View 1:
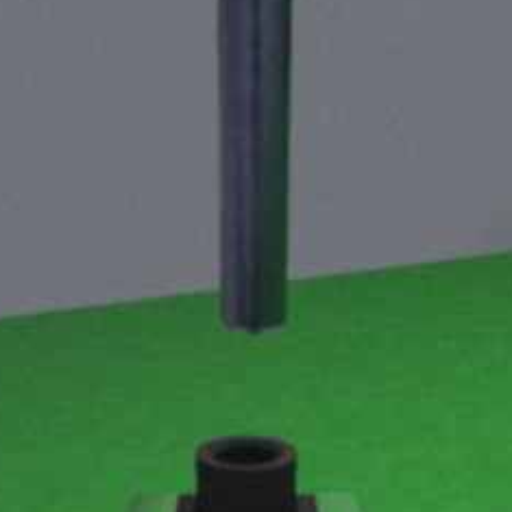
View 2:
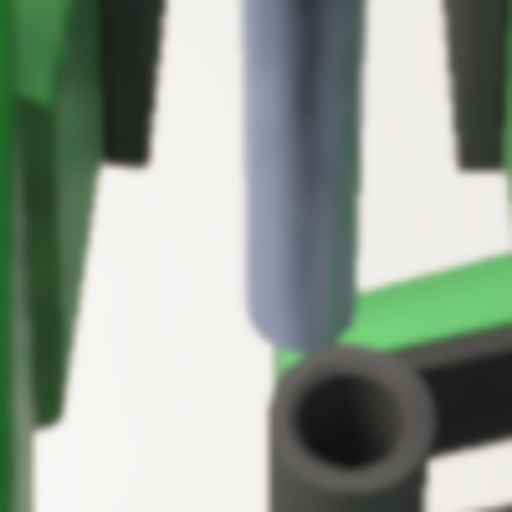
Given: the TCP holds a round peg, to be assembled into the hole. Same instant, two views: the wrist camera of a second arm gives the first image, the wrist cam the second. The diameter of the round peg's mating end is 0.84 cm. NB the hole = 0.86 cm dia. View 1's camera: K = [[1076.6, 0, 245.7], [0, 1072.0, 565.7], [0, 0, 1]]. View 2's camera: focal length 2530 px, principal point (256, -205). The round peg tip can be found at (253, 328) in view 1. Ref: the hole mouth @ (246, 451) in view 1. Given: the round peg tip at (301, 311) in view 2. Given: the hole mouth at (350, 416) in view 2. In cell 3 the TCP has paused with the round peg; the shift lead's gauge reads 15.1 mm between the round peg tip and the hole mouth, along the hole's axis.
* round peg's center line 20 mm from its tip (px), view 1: (254, 160)
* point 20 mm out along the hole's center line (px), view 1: (246, 295)
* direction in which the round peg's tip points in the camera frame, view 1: [0.00, 0.90, 0.44]
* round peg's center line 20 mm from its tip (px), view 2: (302, 153)
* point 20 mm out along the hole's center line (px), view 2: (355, 275)
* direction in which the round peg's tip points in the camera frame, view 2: [0.01, 0.69, 0.72]
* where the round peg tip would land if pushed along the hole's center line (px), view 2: (300, 416)
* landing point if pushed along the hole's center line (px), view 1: (253, 441)
